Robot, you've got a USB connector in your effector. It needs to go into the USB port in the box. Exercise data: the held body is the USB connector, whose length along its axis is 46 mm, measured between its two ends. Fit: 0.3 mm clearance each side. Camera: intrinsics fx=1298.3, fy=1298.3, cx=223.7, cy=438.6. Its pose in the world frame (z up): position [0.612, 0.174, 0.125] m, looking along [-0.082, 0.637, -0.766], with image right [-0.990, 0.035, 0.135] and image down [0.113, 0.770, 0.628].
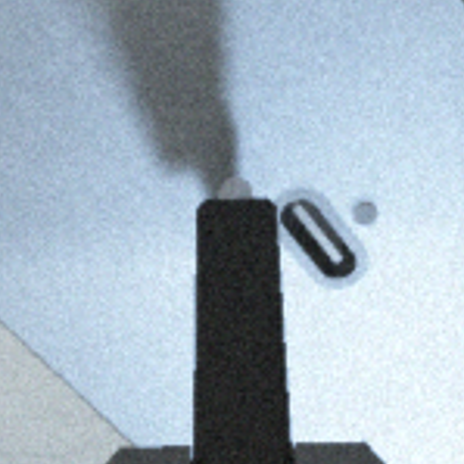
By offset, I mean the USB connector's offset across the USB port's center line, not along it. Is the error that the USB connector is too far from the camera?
No
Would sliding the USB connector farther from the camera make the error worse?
No
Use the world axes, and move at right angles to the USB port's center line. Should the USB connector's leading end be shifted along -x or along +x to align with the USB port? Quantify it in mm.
7 mm -x
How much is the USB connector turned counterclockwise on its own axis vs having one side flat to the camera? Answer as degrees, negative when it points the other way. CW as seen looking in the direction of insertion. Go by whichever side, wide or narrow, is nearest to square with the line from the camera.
0
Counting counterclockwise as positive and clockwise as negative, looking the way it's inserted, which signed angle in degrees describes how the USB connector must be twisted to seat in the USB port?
34°
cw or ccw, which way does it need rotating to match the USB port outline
ccw
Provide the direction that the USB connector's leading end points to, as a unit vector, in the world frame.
[-0.13, -0.07, -0.99]
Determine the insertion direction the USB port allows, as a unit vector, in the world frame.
[-0.10, -0.06, -0.99]
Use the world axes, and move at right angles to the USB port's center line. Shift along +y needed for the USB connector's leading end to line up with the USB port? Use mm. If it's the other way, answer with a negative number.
4
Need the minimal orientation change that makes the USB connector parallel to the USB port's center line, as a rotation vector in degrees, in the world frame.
[1, -2, 0]
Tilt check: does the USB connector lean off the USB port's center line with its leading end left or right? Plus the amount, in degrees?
2° right
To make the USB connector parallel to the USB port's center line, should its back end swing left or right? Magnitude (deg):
2° right
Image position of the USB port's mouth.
[319, 240]
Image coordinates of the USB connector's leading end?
[237, 221]
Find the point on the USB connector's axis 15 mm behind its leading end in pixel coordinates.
[240, 345]
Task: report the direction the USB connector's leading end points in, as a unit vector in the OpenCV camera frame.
[-0.01, -0.69, 0.72]
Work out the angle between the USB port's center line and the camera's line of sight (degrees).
35
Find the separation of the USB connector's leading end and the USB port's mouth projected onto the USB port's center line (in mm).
3
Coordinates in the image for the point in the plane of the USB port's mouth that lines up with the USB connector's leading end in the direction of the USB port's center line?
[235, 201]
